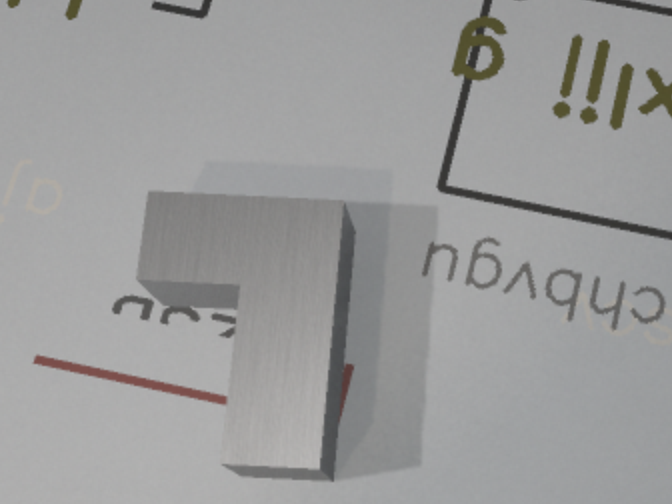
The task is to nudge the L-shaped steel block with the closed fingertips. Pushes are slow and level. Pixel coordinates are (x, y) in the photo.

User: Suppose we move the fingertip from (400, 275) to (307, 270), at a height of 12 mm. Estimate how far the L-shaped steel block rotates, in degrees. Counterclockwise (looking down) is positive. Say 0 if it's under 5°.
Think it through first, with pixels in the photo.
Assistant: In the photo, it goes mostly left.
The center of mass is at (268, 315).
The push's line passes above the center of mass.
Pushing left, above the center of mass, turns it counterclockwise.
Answer: 12
